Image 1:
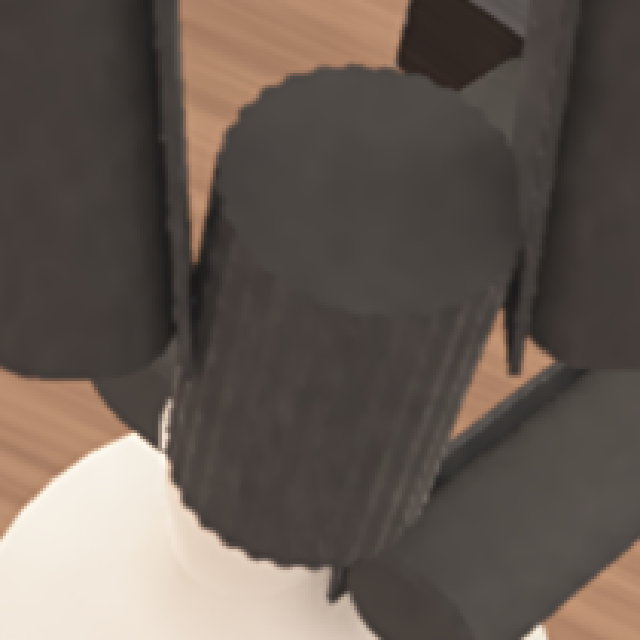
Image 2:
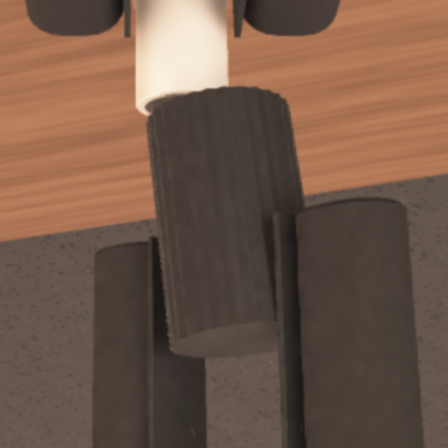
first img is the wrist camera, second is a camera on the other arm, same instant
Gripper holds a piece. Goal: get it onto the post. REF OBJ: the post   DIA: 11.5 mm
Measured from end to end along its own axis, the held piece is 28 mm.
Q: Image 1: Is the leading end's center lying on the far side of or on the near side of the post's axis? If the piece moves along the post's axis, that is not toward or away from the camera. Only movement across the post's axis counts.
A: Near side

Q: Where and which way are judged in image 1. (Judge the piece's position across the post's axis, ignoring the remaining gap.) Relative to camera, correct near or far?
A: Far

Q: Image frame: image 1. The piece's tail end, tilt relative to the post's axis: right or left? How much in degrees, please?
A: Right, 8 deg

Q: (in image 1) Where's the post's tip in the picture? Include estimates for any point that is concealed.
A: (247, 428)

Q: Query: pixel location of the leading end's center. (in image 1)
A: (299, 451)

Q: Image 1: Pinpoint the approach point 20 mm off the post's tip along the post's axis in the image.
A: (243, 248)

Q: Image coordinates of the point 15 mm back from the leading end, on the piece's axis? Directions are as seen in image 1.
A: (336, 319)

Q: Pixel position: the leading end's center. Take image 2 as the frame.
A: (217, 117)

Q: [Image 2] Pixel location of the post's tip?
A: (182, 107)

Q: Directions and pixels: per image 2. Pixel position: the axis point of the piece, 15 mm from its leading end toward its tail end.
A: (233, 232)

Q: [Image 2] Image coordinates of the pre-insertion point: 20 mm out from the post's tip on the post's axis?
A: (184, 267)

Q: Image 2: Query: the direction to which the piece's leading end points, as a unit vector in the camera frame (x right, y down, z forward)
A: [-0.10, -0.91, 0.39]

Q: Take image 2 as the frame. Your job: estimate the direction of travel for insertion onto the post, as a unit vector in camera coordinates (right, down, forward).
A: [0.00, -0.96, 0.29]

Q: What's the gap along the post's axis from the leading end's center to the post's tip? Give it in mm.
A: 1.4 mm

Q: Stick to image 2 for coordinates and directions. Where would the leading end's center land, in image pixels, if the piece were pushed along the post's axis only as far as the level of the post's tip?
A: (217, 106)

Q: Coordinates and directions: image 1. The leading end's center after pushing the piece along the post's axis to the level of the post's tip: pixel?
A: (298, 463)

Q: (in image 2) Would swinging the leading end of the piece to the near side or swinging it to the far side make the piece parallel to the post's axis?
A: Near side

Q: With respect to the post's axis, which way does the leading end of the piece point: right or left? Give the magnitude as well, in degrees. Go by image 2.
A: Left, 6 deg
